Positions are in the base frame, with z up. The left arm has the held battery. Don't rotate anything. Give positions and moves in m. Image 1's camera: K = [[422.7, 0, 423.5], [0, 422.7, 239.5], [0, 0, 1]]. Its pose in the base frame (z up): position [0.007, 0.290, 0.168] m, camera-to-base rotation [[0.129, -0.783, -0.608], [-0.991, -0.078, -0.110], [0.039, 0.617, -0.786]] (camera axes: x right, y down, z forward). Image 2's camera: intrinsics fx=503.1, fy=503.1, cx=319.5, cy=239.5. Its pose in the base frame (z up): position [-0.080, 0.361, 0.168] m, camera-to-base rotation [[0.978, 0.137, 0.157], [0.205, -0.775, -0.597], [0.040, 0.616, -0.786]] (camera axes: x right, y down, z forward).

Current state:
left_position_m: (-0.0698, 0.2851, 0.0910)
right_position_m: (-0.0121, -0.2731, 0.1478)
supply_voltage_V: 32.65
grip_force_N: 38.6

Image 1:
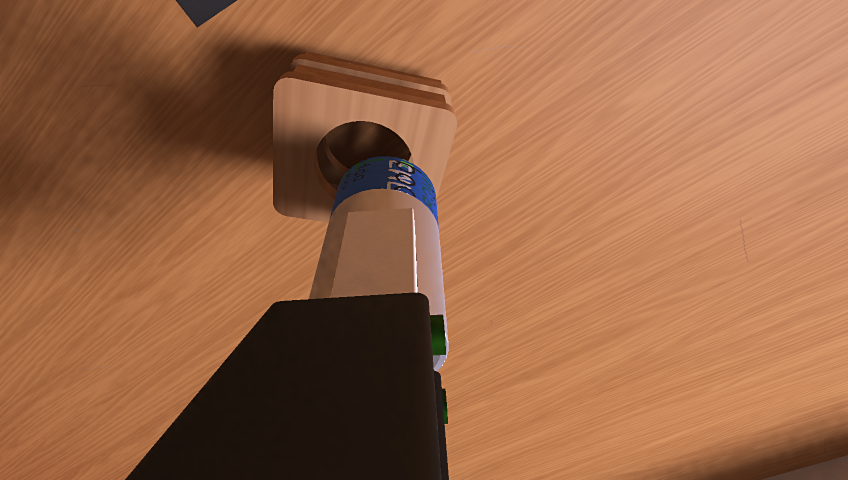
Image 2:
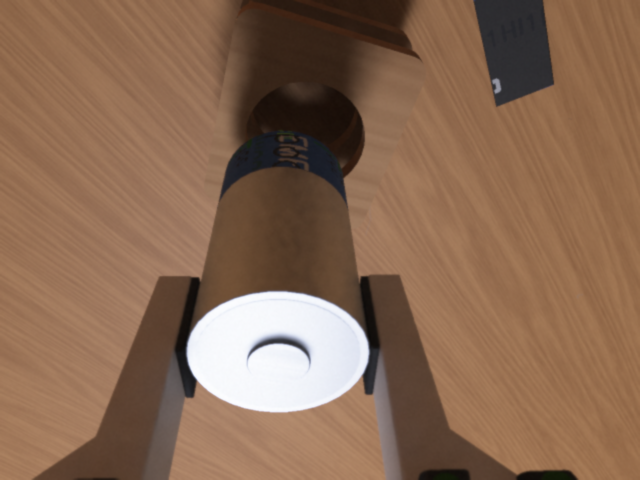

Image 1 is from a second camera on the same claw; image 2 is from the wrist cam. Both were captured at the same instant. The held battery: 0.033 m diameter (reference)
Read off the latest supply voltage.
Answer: 32.65 V
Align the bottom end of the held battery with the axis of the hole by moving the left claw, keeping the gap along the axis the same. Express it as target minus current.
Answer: (0.0045, 0.0085, 0.0000)
